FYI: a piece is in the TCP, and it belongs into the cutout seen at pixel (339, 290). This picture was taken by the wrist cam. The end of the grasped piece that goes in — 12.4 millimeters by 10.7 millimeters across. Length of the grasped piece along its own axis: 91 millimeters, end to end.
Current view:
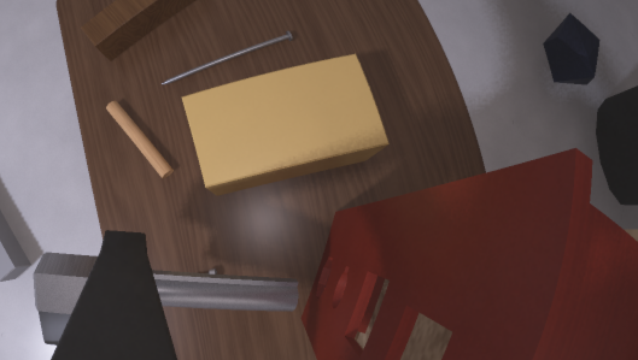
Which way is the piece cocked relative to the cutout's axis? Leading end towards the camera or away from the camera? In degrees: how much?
20° away

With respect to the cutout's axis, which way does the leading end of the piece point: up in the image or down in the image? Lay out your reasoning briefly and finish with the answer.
Leading end at (291, 297)
50 mm back along its center line: (158, 290)
If it were straight, that would be at (167, 255)
The difference has a component of 32.6 px down in the image
At about 2.74 px/mm, that's 32.6 / 2.74 = 11.9 mm
Its tail end leans asin(11.9 / 50) = 14° that way, so its leading end points up in the image
=> up

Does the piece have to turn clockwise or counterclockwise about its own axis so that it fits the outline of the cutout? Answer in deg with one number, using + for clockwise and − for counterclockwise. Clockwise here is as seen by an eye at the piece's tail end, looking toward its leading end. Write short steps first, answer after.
Across its leading end, its midline runs from (287, 310) to (296, 282)
Matched to the cutout, that would run from (289, 313) to (294, 280)
So it's rolled about 19° clockwise
=> -19

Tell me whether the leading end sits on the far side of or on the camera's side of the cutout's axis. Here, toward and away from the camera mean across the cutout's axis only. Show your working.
Leading end at (291, 297), cutout at (339, 290)
Gap along the axis ≈ 12.0 mm
Pushed straight in, it lands at (320, 306)
Its miss has a component of 12.6 px away from the camera
Scale that way ≈ 0.65 px/mm
Offset = 12.6 / 0.65 = 19.4 mm
=> far side
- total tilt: 24°
